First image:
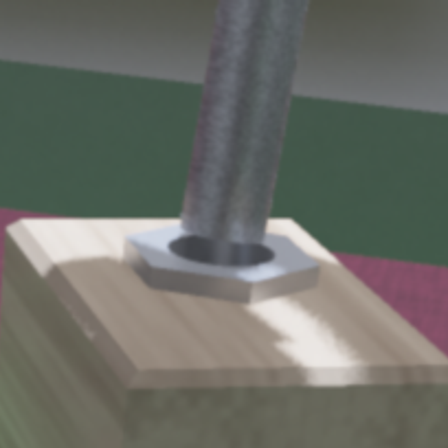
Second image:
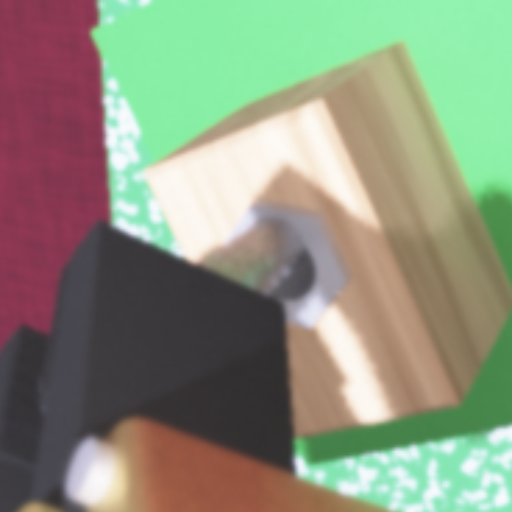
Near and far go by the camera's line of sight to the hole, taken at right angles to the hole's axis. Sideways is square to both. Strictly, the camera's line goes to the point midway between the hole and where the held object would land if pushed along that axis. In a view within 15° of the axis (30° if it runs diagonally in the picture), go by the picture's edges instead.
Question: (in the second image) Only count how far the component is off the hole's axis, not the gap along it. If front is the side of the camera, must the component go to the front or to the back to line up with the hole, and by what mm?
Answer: To the back, 2.4 mm.
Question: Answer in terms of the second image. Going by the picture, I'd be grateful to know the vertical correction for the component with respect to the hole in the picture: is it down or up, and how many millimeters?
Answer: Down, 2.8 mm
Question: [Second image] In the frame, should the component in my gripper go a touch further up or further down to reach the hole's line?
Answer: down
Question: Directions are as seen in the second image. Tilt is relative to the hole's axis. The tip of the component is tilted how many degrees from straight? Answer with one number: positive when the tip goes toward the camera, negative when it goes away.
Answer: -7°
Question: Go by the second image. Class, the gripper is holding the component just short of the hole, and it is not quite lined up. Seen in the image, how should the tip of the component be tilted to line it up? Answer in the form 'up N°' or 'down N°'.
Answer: up 2°
